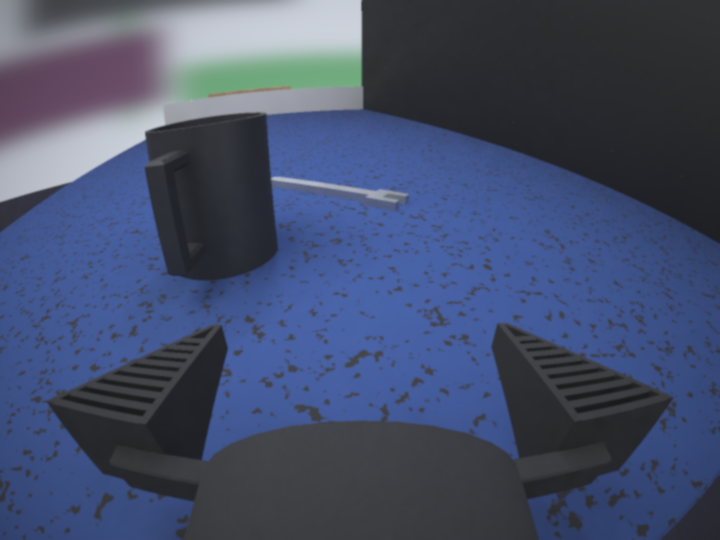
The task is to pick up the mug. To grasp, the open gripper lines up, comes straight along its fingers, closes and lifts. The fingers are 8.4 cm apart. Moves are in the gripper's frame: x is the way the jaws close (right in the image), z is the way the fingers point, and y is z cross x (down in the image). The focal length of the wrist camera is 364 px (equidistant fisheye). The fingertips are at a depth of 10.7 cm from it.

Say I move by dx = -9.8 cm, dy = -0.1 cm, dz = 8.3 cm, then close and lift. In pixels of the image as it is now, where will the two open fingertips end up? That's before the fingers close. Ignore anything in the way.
(118, 236) and (249, 230)

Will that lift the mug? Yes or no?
Yes

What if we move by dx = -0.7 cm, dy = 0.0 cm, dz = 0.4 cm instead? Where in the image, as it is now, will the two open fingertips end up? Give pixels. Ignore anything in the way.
(209, 327) and (469, 327)

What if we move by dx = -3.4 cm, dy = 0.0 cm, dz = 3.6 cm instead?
(177, 278) and (380, 277)

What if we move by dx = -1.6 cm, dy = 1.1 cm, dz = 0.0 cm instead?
(188, 358) and (440, 362)

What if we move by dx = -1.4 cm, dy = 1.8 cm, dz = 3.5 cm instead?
(226, 315) and (427, 316)
